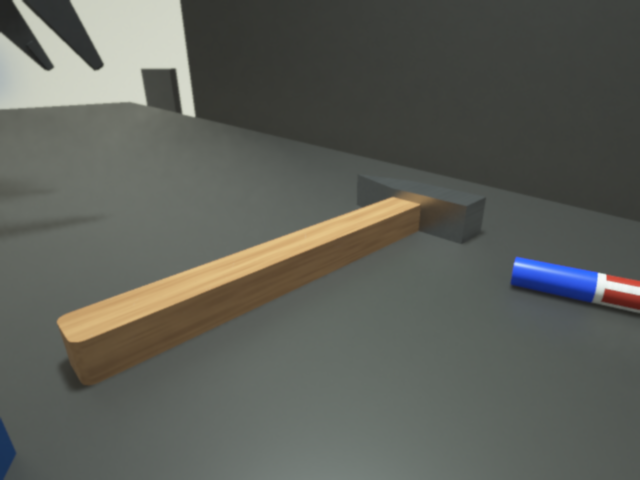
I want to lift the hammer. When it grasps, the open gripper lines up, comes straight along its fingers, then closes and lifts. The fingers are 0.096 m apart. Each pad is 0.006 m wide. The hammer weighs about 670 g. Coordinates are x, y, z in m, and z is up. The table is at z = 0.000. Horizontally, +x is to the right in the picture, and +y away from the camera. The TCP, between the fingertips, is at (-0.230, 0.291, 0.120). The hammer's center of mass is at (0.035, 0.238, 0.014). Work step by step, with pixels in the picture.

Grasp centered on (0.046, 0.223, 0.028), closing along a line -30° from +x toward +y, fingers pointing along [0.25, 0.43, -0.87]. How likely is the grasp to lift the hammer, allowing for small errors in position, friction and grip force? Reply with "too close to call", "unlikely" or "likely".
Open fingertips: (368, 191) and (499, 210)
Their height above the table: 0.028 m
Way in: clear.
The fingers overlap it by 0.002 m from their tips.
They meet a corner or a slope.
That's too steep for friction to hold.
Answer: unlikely
